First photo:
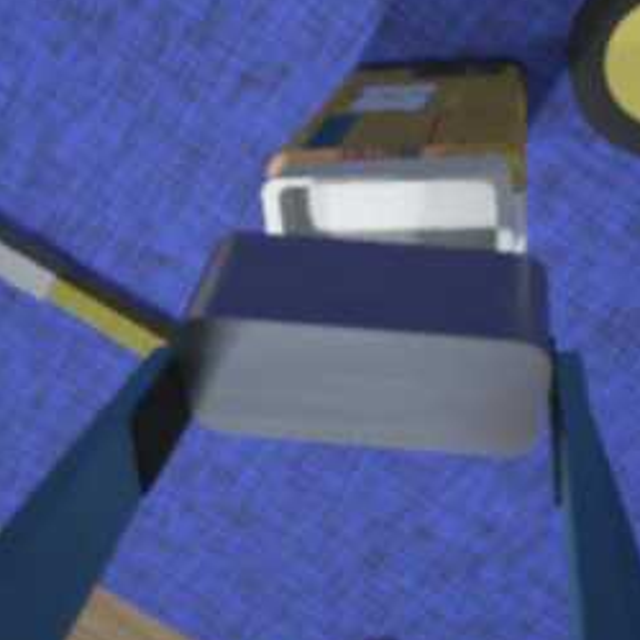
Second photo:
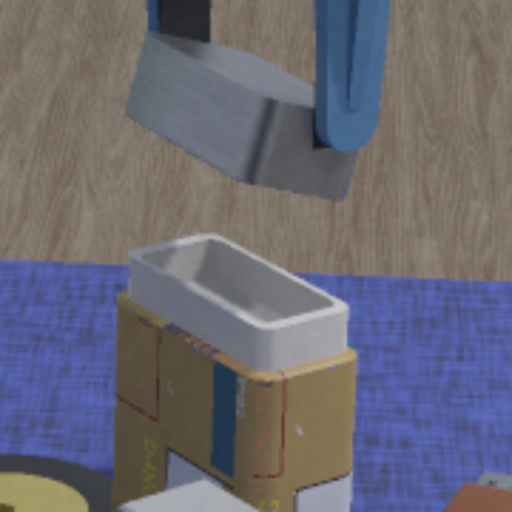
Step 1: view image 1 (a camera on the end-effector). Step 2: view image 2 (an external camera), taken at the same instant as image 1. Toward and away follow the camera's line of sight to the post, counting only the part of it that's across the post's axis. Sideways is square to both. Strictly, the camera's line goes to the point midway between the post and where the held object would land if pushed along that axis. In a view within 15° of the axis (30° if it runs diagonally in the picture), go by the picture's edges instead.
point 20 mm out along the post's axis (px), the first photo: (364, 287)

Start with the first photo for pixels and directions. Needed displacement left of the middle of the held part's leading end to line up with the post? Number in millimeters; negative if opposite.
3.0

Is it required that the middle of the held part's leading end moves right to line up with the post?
no
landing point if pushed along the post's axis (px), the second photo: (228, 274)
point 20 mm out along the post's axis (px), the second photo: (240, 176)

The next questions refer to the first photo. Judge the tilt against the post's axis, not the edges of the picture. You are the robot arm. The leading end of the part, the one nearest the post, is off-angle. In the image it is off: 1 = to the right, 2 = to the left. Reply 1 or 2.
2

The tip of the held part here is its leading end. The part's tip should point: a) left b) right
b
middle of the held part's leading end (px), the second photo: (232, 155)

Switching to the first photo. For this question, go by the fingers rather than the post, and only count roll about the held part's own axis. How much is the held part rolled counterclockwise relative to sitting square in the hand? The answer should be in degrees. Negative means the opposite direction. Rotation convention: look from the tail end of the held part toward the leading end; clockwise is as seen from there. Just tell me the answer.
-5
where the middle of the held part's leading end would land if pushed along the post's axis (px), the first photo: (405, 230)

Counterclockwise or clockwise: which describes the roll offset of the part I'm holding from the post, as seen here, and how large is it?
Clockwise, 8°.

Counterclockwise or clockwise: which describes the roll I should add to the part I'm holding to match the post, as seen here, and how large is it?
Counterclockwise, 8°.
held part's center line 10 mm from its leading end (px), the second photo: (247, 102)
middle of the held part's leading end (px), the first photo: (381, 299)
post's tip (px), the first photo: (388, 229)

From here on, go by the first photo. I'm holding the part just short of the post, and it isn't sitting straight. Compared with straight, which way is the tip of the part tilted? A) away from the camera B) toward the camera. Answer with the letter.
B

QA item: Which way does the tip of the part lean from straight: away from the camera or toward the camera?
The tip leans 16° toward the camera.
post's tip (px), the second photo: (237, 279)
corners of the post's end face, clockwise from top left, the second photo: (122, 252), (212, 231), (355, 308), (264, 331)
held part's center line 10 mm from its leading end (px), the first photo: (370, 356)
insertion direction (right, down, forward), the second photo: [-0.06, 0.92, 0.39]

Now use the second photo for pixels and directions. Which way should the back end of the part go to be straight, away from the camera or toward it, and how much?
Toward the camera, 10 degrees.

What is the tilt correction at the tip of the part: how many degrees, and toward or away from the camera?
10° away from the camera
